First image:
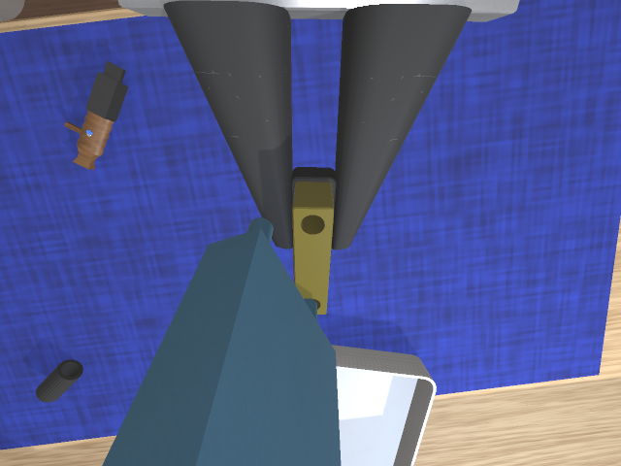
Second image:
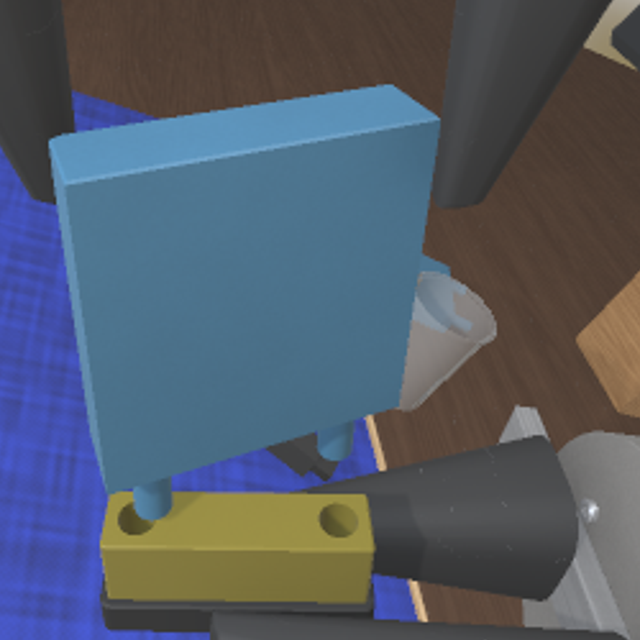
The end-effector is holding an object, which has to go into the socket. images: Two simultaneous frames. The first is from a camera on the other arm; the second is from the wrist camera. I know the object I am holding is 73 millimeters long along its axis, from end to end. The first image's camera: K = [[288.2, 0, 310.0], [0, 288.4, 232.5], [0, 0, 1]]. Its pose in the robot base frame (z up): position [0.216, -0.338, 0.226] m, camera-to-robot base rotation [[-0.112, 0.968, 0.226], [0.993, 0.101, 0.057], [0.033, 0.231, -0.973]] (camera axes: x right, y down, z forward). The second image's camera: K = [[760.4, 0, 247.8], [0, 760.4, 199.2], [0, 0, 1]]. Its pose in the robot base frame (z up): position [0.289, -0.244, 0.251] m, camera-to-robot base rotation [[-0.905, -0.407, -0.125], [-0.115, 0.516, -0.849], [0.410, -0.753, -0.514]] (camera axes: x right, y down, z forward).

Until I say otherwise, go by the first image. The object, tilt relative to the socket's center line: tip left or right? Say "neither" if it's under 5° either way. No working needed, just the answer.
neither

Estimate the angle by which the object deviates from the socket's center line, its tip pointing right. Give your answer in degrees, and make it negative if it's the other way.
1

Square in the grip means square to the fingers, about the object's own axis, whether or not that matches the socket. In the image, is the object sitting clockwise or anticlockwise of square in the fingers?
anticlockwise

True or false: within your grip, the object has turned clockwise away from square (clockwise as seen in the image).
False

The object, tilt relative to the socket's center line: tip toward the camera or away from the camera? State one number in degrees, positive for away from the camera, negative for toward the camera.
0

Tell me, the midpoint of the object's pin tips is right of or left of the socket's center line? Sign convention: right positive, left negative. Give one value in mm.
-8.1

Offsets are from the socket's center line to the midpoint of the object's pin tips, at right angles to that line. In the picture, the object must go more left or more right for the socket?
More right

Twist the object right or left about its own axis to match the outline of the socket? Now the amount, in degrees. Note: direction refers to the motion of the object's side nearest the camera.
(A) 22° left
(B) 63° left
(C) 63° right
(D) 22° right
D

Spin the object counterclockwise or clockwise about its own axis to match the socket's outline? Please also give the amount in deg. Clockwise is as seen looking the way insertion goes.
22° clockwise
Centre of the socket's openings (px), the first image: (311, 269)
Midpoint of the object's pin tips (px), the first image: (287, 269)
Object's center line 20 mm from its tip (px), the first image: (280, 321)
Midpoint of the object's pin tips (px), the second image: (247, 476)
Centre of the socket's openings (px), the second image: (237, 518)
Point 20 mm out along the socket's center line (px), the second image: (237, 443)
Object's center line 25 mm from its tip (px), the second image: (248, 378)
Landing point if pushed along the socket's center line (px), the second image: (247, 482)
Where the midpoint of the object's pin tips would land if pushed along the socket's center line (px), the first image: (287, 265)
